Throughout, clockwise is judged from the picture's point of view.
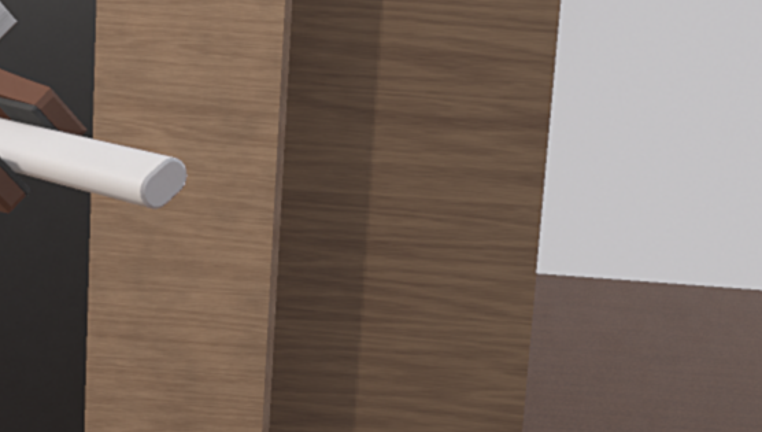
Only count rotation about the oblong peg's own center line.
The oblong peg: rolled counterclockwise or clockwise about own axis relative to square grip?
clockwise
